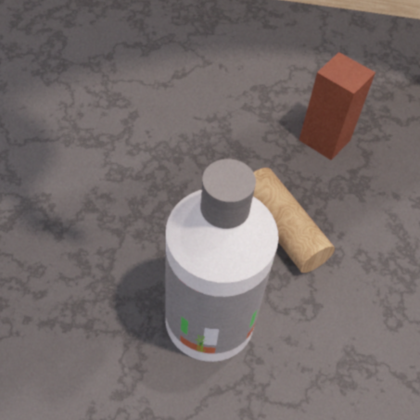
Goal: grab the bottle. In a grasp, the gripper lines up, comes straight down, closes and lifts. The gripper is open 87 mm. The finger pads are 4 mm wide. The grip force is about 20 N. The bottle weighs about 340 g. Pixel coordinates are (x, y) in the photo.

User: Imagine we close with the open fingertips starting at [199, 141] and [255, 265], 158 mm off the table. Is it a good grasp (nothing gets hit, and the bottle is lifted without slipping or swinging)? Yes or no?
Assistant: Yes
